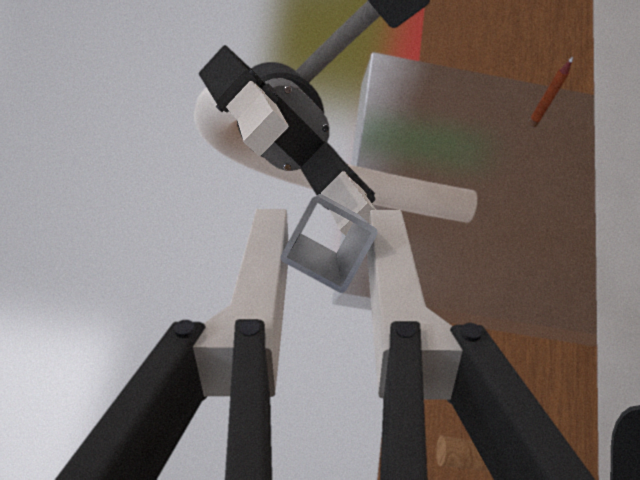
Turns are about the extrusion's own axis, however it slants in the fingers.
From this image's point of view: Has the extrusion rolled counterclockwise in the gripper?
No
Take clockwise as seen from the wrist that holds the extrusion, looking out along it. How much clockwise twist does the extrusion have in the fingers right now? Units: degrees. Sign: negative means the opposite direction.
28.1
